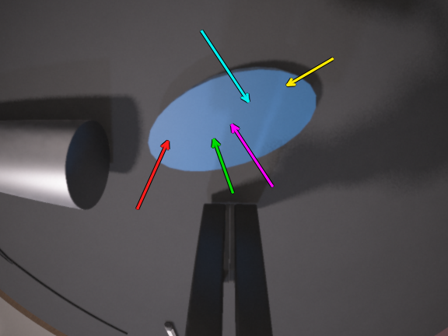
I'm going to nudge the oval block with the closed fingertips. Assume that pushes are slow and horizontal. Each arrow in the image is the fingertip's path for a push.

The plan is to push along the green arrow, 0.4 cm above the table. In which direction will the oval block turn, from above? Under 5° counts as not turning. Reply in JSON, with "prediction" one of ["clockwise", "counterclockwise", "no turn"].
{"prediction": "clockwise"}
